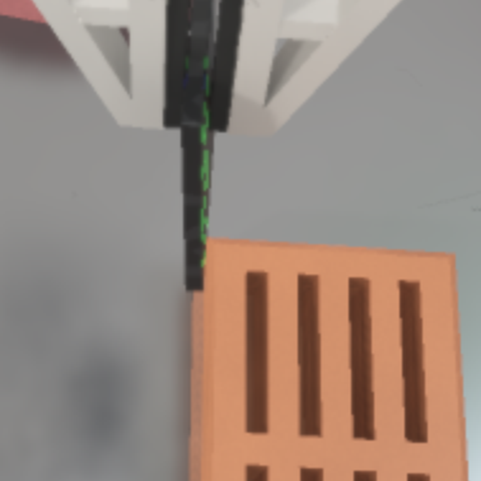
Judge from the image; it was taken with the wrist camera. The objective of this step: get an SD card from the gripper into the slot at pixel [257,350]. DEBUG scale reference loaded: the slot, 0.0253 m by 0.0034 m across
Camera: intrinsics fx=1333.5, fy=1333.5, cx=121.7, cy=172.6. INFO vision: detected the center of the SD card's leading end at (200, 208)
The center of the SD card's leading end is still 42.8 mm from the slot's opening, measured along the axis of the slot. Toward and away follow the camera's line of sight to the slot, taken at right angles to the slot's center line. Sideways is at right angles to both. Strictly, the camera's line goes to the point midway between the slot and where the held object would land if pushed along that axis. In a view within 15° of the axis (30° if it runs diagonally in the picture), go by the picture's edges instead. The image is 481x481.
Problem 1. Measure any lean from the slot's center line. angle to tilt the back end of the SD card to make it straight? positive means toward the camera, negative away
+9°

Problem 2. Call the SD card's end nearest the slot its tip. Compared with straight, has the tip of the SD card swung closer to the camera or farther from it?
closer

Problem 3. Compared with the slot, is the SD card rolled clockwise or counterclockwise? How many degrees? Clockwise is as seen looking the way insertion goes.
Clockwise, 4°

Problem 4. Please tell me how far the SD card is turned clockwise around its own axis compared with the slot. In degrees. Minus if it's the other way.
4

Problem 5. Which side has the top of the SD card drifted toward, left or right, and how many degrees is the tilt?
Left, 13°

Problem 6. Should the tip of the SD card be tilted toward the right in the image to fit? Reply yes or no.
no

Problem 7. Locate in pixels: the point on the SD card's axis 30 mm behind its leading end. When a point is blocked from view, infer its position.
(199, 46)

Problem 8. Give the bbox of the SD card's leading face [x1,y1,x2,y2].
[185, 131, 214, 292]

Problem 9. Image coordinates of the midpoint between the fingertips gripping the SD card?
(196, 114)

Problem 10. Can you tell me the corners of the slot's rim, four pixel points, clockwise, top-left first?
(246, 270), (268, 271), (268, 434), (245, 433)

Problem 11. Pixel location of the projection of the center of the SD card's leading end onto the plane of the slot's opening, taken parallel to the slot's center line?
(161, 307)

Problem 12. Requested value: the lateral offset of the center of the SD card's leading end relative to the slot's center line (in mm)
16 mm
